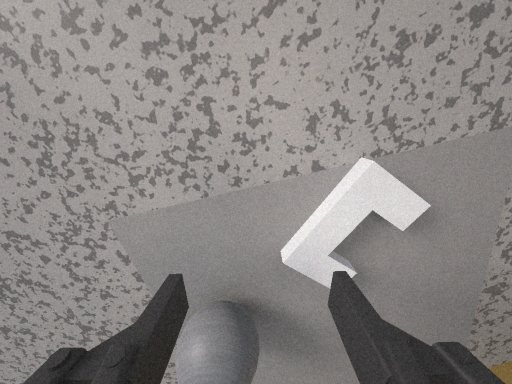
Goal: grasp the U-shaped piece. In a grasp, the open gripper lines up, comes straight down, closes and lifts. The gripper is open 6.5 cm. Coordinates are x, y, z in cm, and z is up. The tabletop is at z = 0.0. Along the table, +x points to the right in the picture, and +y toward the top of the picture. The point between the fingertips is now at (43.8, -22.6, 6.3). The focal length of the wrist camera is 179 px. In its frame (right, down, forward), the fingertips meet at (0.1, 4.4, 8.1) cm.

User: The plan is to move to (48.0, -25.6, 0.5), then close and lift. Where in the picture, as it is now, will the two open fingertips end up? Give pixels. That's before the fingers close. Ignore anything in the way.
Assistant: (268, 256) and (348, 254)

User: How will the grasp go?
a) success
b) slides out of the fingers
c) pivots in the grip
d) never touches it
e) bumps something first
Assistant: e
